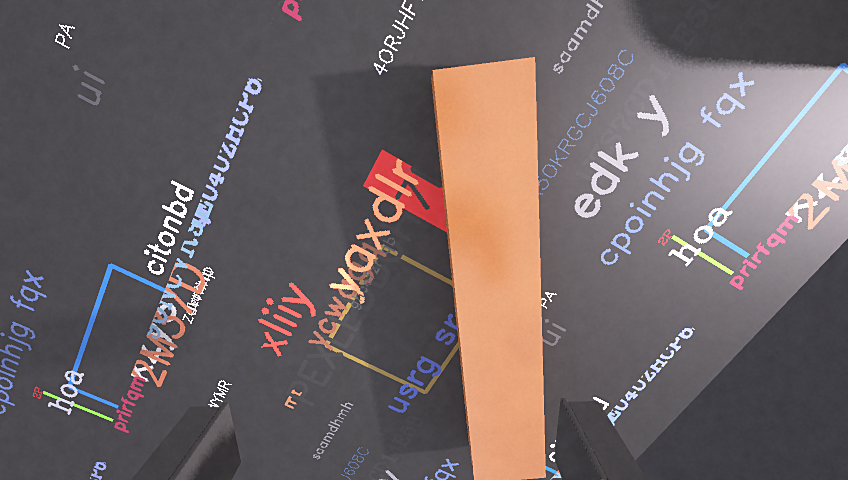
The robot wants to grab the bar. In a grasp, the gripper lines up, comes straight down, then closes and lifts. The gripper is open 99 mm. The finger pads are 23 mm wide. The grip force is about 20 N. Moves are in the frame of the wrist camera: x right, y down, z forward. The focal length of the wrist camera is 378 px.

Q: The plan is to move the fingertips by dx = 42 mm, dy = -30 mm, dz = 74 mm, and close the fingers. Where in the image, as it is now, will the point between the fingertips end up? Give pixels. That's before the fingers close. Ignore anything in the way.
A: (490, 297)

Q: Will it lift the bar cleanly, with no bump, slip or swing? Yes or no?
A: Yes
